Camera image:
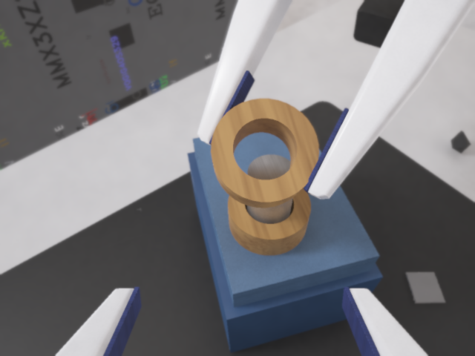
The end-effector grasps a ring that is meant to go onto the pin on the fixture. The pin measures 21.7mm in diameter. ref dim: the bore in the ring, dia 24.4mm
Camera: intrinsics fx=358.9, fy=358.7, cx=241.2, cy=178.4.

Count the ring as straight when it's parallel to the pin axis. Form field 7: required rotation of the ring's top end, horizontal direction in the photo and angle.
Left, 4°

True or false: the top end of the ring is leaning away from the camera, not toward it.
False

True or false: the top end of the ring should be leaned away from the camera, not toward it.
True

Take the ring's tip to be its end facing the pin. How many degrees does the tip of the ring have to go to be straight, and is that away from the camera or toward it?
27°, toward the camera

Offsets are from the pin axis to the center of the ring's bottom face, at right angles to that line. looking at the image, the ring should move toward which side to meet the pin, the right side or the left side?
the right side

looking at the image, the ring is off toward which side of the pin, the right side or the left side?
the left side

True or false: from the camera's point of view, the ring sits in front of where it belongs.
True

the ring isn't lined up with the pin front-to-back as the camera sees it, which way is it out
forward, toward the camera

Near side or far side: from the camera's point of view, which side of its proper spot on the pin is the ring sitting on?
Near side
